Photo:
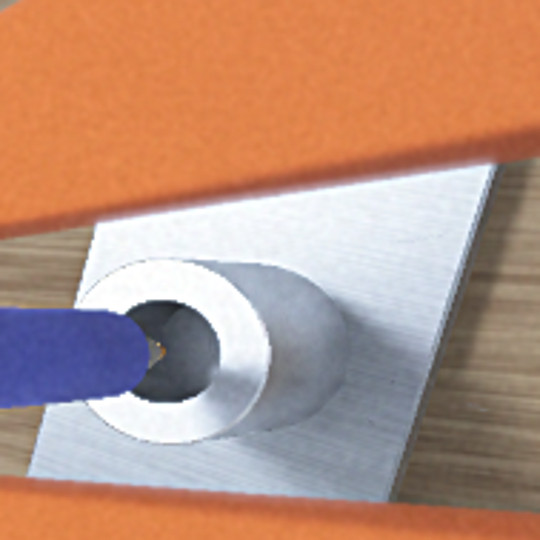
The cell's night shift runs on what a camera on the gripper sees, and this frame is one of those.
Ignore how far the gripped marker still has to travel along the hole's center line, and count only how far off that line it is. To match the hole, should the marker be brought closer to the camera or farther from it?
Farther
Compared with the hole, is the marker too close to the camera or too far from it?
Too close
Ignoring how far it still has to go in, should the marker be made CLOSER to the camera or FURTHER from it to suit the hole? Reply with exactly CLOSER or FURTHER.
FURTHER
